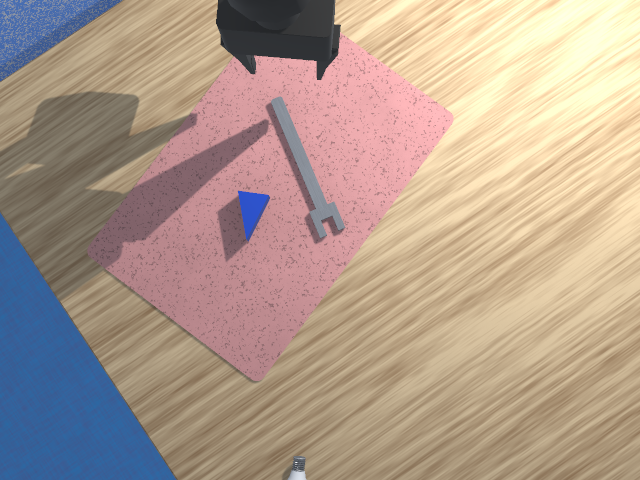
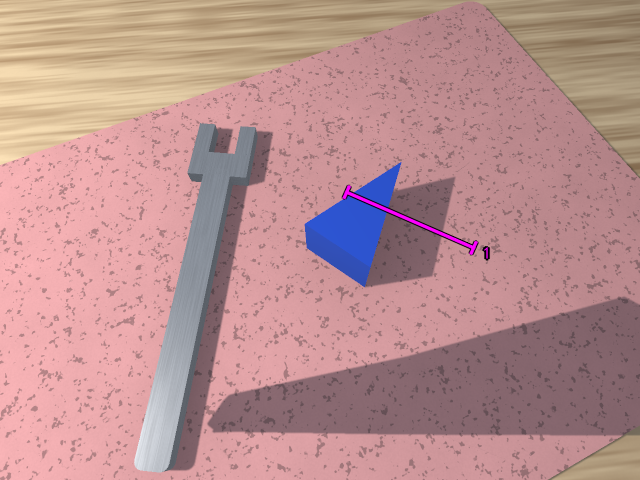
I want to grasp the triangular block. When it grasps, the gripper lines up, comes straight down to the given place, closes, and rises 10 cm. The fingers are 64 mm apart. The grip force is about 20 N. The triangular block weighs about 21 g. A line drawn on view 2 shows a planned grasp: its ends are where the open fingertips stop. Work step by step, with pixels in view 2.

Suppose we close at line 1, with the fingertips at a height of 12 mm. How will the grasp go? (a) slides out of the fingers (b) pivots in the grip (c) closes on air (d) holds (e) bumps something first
Open fingertips: [346, 192] and [473, 247]
Way in: clear.
The fingers overlap it by 15 mm from their tips.
Width at the pads: 15 mm
Once gripped, the pads press on it about 20° from head-on.
Weight: about 21 g
Center of mass: [357, 228], 16 mm horizontally from the middle of where it's gripped
The pads can hold that.
Answer: d
